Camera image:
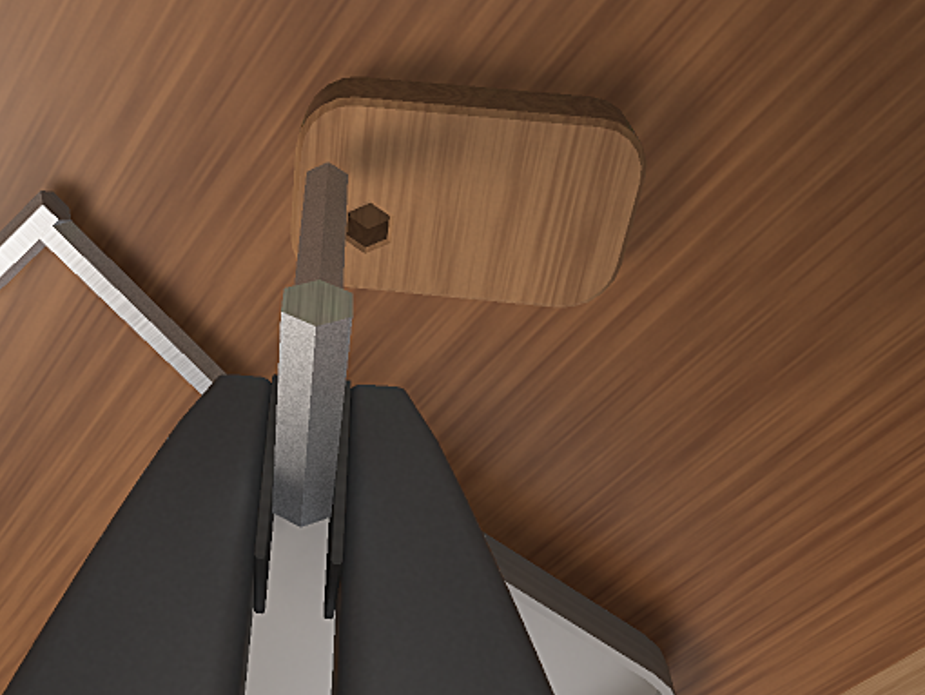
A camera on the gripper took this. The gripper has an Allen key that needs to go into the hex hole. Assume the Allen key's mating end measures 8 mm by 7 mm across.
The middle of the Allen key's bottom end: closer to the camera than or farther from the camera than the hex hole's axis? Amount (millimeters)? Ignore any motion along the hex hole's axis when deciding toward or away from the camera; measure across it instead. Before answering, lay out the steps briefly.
Tip at (326, 182), hex hole at (367, 226)
Gap along the axis ≈ 7.3 mm
Pushed straight in, it lands at (329, 168)
Its miss has a component of 51.7 px closer to the camera
Scale that way ≈ 5.49 px/mm
Offset = 51.7 / 5.49 = 9.4 mm
Answer: 9.4 mm closer
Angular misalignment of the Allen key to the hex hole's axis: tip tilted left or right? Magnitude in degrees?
4° left
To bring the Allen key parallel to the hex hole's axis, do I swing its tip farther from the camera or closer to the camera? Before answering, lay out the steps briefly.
Tip at (326, 182)
50 mm back along its center line: (312, 367)
If it were straight, that would be at (295, 317)
The difference has a component of 48.5 px farther from the camera
At about 6.81 px/mm, that's 48.5 / 6.81 = 7.1 mm
Its tail end leans asin(7.1 / 50) = 8° that way, so its tip points closer to the camera
Answer: Farther
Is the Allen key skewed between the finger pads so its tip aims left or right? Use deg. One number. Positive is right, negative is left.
0
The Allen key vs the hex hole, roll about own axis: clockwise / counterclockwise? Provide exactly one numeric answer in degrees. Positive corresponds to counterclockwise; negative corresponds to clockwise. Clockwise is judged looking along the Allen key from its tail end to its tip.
0
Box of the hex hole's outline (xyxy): [346, 205, 389, 248]
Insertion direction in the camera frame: [0.11, -0.58, 0.81]
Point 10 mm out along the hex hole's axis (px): (365, 249)
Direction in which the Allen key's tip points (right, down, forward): [0.07, -0.70, 0.71]
